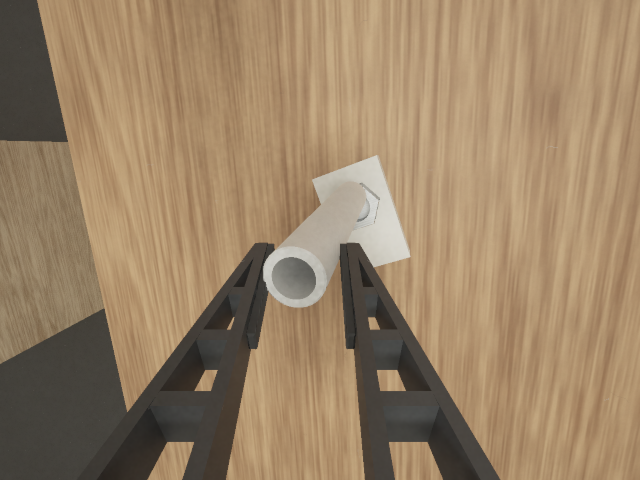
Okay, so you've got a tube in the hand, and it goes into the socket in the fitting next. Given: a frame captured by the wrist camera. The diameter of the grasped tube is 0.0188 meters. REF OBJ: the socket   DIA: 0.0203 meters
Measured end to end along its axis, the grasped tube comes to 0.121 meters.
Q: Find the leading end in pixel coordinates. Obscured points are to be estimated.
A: (350, 196)
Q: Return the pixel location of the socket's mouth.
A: (355, 208)
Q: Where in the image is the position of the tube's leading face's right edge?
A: (366, 197)
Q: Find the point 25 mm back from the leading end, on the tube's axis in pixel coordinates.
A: (344, 205)
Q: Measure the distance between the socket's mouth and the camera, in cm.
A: 24.7 cm
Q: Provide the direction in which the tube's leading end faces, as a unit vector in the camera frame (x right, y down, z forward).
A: [0.21, -0.31, 0.93]
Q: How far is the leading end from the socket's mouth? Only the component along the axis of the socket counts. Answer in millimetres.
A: Hard to tell when looking along the axis: about 13 to 39 mm. A side view would help.
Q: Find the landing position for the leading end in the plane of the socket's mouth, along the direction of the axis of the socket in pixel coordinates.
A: (357, 190)
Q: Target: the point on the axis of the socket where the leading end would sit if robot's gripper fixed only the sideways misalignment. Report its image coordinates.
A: (349, 216)
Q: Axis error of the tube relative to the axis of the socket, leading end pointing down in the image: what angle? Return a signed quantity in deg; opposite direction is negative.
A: -3
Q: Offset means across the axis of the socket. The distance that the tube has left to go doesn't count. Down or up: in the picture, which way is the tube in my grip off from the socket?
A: up
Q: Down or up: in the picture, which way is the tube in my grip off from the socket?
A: up
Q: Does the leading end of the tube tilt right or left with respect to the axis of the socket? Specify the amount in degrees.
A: 0 degrees
